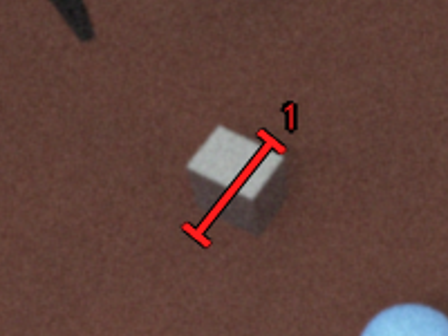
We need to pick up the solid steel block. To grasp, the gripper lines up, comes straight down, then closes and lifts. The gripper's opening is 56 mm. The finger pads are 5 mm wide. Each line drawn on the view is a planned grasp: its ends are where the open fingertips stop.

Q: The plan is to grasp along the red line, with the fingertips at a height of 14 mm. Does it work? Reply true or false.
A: true
